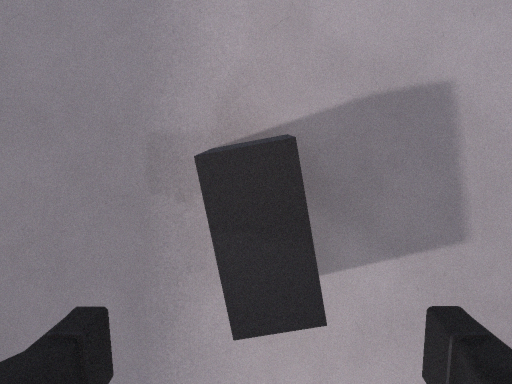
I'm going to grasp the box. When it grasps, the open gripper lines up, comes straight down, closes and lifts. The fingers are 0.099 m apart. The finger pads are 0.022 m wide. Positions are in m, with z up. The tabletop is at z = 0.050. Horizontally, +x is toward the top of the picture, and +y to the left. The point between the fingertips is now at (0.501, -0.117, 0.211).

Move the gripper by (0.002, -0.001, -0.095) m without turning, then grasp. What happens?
It's held firmly, and lifts cleanly.

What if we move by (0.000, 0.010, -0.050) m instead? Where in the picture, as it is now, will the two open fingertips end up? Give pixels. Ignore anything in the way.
(134, 279) and (354, 278)

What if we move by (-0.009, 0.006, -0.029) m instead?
(128, 321) and (376, 321)
